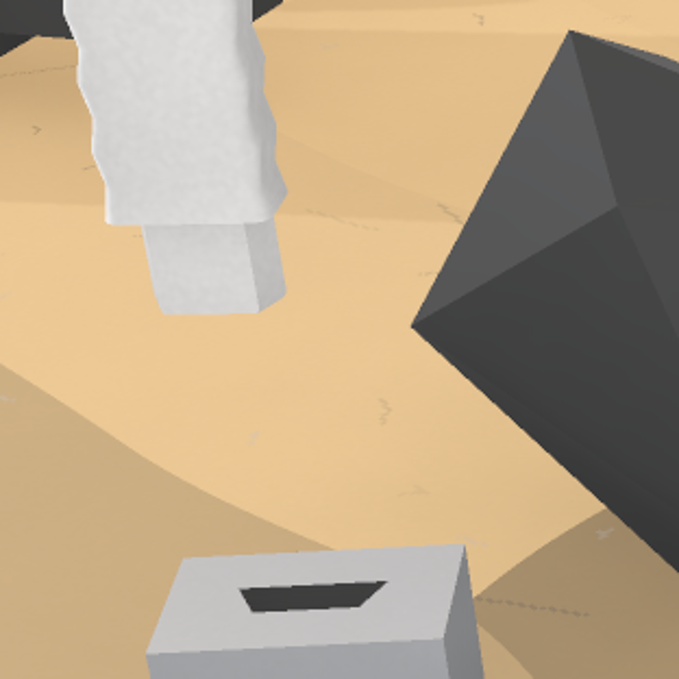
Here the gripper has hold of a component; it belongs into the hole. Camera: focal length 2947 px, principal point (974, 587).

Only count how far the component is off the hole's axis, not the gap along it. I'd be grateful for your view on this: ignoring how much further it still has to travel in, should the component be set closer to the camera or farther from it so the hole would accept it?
closer

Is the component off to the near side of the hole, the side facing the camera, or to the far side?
far

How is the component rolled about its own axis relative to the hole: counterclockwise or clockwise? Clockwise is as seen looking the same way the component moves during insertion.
Clockwise

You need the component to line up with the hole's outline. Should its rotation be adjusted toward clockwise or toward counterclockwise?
It should be adjusted toward counterclockwise.

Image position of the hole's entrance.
(309, 597)

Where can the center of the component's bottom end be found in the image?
(216, 306)

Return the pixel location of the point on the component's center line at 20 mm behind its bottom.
(172, 73)

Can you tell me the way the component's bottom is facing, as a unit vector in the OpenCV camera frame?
[0.04, 0.86, 0.51]

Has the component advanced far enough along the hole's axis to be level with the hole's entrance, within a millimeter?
No

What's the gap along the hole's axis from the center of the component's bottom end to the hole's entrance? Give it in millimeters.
20.7 mm

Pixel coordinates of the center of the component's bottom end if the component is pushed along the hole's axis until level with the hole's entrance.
(257, 526)

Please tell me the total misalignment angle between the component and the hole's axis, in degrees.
0.0°
